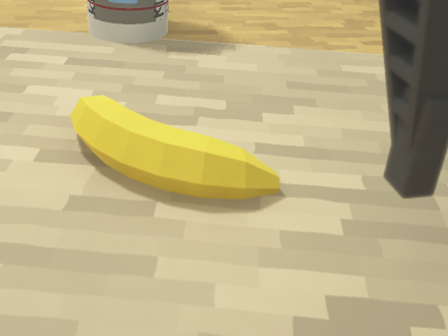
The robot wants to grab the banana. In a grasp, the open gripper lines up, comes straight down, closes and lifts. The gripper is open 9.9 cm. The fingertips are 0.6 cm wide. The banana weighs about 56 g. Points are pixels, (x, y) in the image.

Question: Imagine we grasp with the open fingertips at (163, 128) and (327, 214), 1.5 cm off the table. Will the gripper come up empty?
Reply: Yes
